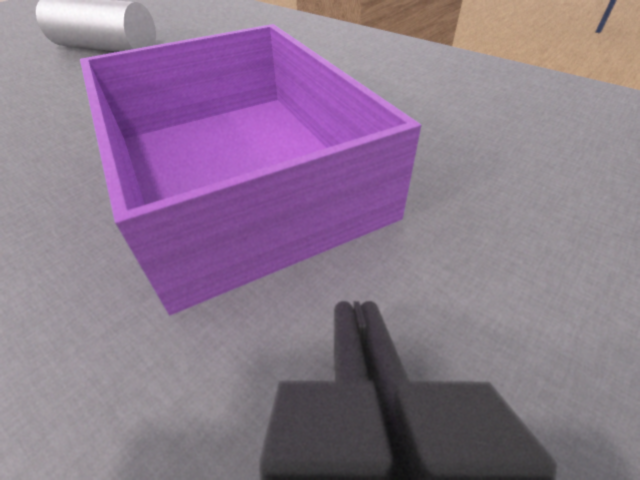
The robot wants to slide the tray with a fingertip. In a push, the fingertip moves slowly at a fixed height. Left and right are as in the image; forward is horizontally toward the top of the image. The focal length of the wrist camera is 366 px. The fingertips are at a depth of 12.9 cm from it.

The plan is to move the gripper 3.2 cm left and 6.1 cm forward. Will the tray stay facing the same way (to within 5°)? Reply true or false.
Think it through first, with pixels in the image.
The push goes from (356, 333) to (279, 217).
In the image, it goes mostly up.
The center of mass is at (236, 147). Projected to the push's height, it's at (238, 160).
The push's line passes through the center of mass.
Pushing up, through the center of mass, slides it with almost no turn.
Answer: true
